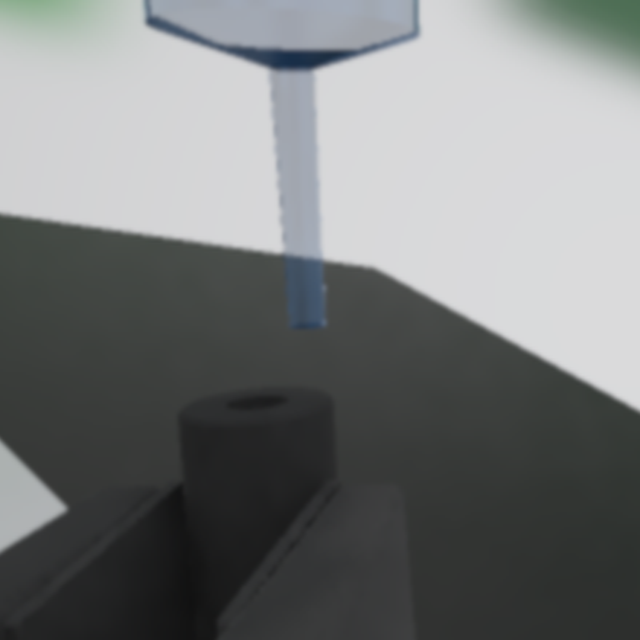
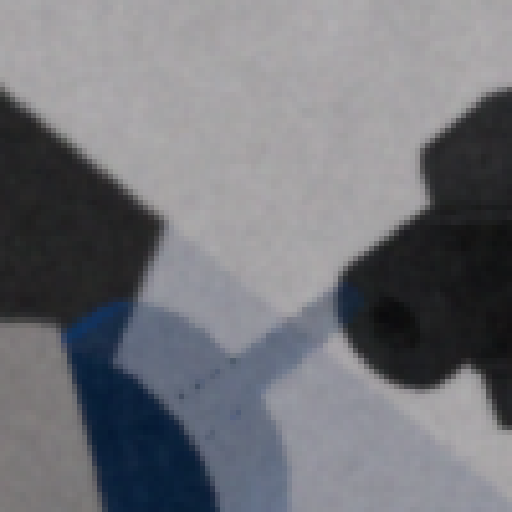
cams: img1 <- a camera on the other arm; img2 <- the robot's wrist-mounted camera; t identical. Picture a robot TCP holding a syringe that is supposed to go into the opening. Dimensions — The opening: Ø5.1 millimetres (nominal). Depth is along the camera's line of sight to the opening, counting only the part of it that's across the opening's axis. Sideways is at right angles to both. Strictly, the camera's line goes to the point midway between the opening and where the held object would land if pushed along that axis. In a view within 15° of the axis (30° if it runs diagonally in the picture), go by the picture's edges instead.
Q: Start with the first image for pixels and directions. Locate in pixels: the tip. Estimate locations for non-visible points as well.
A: (307, 326)
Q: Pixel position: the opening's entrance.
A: (257, 402)
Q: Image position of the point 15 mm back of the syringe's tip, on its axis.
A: (296, 150)
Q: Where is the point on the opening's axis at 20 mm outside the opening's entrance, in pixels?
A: (241, 176)
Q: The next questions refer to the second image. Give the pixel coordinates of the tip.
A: (349, 298)
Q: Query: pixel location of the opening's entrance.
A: (394, 324)
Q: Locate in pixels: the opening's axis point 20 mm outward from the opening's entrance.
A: (265, 429)
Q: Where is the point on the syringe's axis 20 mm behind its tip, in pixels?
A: (208, 406)
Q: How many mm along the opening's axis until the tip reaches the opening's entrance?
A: 7.1 mm
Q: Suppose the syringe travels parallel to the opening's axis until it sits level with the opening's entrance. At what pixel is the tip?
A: (392, 264)
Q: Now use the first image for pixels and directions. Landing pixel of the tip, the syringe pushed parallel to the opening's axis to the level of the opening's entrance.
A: (312, 406)
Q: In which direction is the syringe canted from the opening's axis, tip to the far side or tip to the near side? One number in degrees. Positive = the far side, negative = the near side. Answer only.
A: 0
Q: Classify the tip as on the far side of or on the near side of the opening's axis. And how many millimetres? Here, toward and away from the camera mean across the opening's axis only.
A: 3.7 mm to the near side
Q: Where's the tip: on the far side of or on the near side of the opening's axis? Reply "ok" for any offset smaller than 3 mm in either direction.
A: Near side
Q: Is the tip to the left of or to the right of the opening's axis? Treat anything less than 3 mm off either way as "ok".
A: Right
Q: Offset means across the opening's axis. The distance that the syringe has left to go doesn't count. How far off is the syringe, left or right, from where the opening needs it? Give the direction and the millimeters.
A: 4.5 mm right
